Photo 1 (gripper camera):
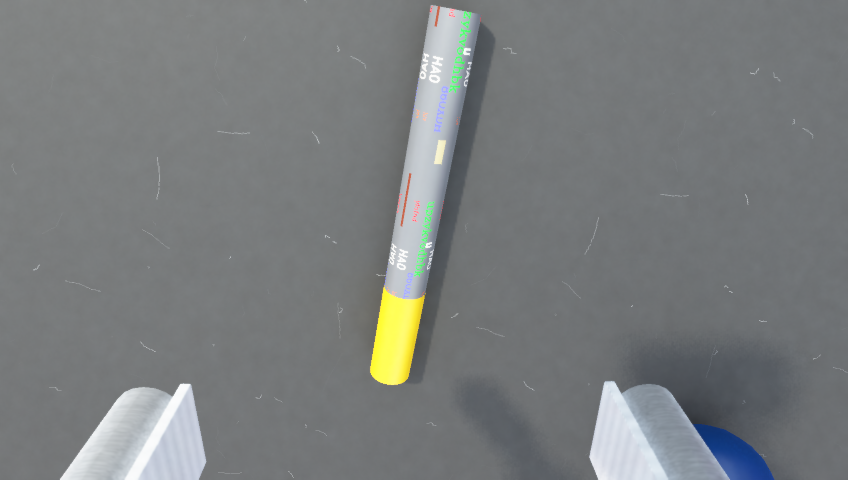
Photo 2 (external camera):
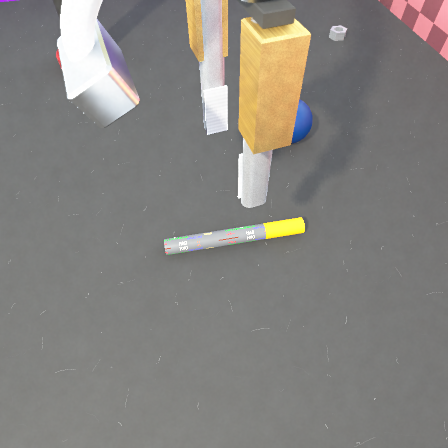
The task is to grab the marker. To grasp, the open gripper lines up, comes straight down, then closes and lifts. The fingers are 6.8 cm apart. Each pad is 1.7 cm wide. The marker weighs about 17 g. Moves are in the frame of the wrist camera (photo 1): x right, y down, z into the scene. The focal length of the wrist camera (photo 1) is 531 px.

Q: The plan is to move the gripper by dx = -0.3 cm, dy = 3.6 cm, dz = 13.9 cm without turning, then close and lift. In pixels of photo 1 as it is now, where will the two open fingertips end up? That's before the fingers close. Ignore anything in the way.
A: (328, 394) and (484, 393)

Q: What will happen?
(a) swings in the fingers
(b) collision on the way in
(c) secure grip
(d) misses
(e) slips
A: d

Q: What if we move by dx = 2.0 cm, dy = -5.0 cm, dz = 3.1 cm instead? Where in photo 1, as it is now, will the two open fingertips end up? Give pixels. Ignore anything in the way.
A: (346, 157) and (640, 161)
